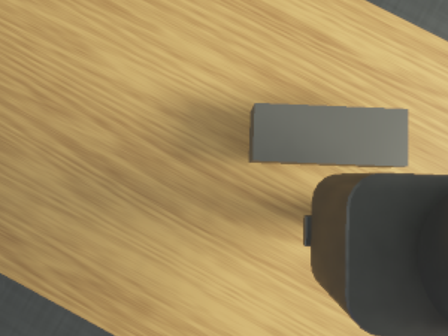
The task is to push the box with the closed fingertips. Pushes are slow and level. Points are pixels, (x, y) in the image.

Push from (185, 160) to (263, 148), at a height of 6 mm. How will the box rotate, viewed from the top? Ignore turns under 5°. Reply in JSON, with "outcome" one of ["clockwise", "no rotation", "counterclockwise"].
{"outcome": "no rotation"}
